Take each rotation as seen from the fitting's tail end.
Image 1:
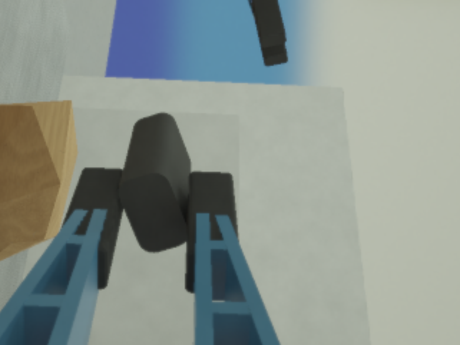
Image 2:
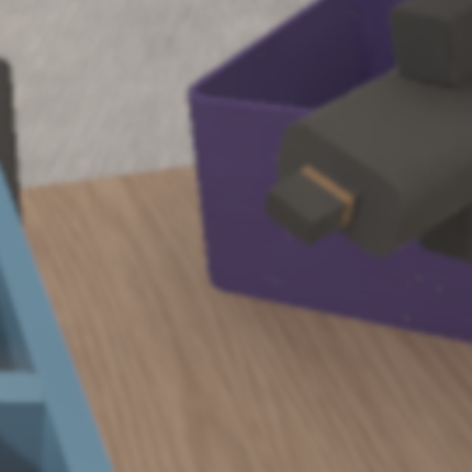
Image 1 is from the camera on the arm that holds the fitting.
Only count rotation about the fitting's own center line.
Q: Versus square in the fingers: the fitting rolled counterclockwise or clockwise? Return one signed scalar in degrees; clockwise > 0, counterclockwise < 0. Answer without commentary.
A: -21

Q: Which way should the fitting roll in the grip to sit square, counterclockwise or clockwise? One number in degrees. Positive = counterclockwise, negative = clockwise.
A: -21
